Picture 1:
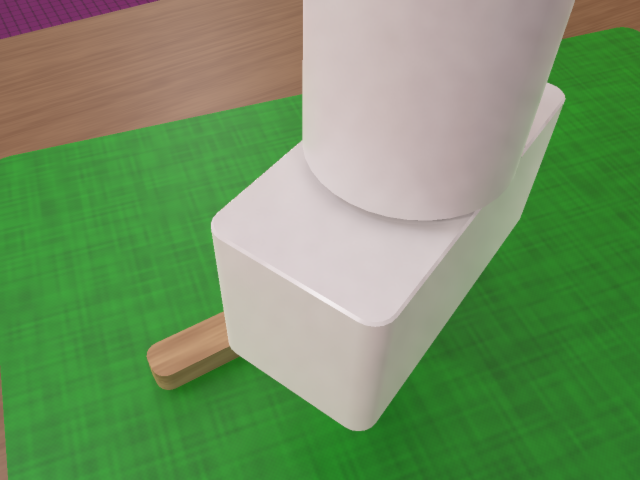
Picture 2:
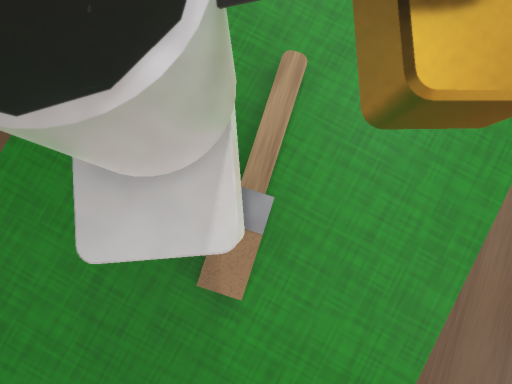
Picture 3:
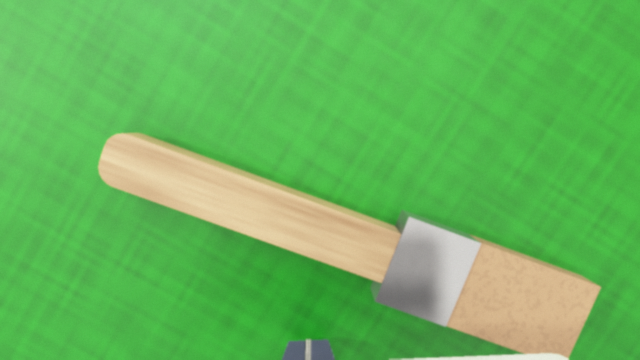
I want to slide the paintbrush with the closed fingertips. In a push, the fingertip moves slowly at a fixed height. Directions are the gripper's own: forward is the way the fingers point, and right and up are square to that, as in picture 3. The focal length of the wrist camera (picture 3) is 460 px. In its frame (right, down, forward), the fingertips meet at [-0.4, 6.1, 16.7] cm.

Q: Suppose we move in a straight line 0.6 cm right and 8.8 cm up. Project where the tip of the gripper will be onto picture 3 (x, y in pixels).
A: [315, 101]

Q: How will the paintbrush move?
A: It slides, and turns clockwise by about 35° (seen from above).
